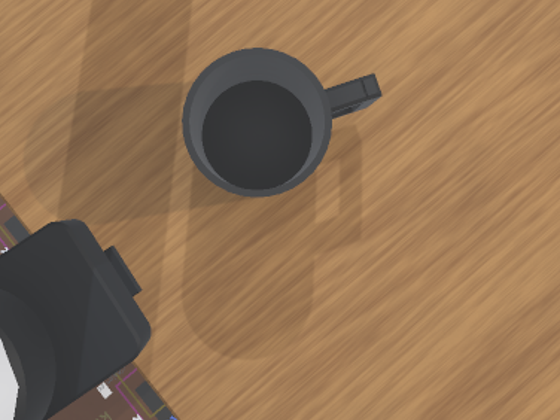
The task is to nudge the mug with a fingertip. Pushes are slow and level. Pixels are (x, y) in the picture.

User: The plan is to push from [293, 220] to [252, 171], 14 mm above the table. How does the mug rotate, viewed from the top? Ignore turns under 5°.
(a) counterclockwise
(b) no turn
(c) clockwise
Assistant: c
